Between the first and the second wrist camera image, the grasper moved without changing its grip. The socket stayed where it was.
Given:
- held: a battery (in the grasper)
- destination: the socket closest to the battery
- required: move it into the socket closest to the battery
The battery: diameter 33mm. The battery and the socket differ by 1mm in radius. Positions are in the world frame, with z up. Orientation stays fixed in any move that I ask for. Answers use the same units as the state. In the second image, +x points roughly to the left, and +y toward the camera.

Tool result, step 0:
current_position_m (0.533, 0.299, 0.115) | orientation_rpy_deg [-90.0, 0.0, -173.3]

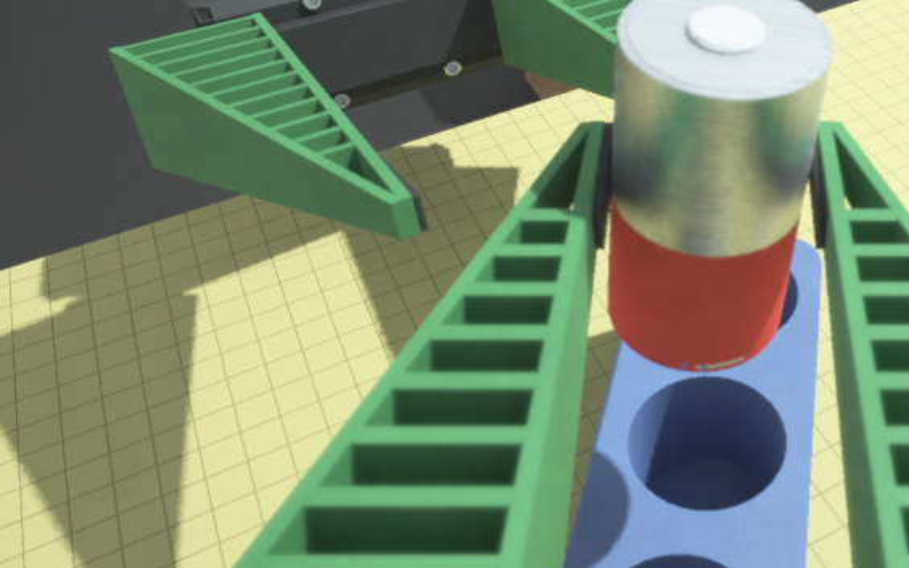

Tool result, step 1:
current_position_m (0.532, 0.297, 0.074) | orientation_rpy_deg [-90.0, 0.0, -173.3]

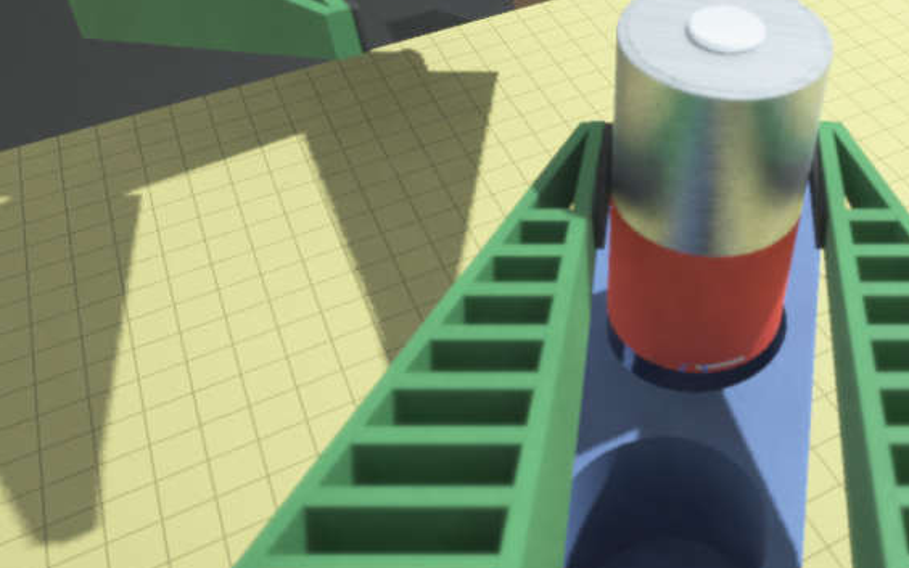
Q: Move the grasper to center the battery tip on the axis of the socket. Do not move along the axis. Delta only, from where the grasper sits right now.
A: (0.000, -0.001, 0.000)
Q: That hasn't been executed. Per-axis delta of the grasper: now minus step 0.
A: (-0.001, -0.002, -0.041)
